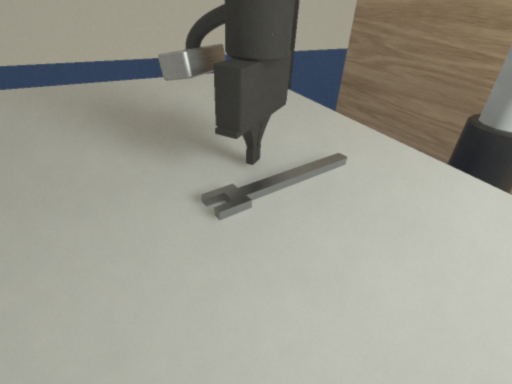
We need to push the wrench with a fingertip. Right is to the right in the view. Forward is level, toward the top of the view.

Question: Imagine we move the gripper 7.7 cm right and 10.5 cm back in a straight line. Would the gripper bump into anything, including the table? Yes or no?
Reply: Yes
